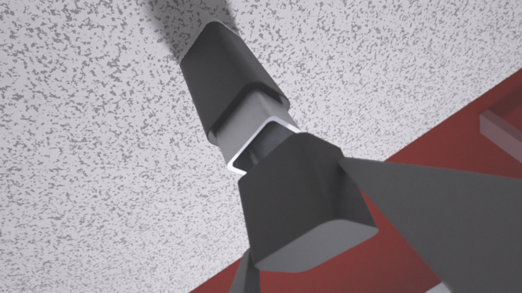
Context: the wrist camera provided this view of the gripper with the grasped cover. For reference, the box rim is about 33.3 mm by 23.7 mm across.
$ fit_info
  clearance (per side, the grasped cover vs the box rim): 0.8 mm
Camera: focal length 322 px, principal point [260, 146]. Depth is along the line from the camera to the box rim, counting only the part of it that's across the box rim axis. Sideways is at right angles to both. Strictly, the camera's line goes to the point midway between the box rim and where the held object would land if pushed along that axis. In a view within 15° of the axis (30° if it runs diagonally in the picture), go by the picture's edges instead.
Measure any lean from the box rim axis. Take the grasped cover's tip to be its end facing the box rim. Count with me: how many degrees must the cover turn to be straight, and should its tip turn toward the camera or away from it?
6 degrees, away from the camera.

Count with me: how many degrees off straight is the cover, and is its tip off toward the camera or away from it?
6 degrees, toward the camera.

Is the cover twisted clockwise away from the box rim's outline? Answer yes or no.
No

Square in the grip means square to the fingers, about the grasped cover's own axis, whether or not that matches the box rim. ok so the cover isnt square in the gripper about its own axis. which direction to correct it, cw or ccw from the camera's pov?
cw

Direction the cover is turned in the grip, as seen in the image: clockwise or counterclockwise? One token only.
counterclockwise

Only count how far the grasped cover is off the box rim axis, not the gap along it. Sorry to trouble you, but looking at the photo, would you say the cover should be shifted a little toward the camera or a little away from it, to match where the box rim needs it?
away

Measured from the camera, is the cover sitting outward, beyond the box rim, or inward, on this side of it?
Inward

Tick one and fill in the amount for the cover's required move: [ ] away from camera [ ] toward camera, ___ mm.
Away from camera, 8 mm

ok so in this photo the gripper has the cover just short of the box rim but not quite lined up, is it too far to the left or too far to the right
too far to the right

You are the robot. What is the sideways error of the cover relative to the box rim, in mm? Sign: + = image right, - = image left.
+5 mm

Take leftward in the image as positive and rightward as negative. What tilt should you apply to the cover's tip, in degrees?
11°

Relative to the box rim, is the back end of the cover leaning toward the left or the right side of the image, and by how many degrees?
Toward the left side, 11 degrees
